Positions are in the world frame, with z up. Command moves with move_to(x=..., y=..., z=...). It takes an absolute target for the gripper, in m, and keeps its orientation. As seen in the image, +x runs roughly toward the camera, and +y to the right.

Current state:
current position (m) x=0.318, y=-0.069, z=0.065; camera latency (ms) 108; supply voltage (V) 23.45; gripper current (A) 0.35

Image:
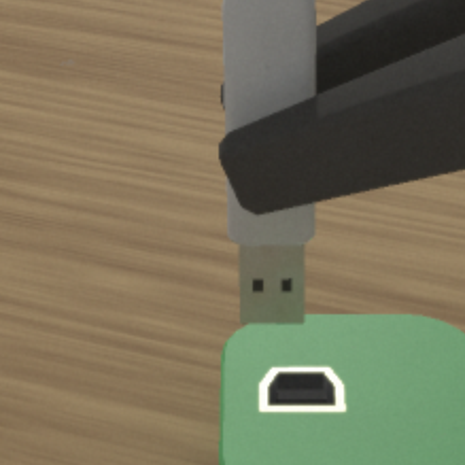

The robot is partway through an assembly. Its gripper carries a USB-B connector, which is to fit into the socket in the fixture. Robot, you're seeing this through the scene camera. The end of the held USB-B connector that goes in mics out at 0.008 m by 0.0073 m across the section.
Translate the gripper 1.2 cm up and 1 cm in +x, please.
move_to(x=0.328, y=-0.069, z=0.077)
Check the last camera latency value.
108 ms
